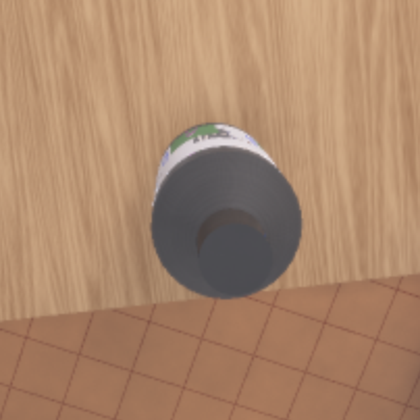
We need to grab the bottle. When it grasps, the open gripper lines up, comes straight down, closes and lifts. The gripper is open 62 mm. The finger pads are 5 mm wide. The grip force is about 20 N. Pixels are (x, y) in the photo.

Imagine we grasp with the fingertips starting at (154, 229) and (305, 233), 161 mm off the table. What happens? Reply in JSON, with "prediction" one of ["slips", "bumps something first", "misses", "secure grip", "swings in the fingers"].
{"prediction": "secure grip"}
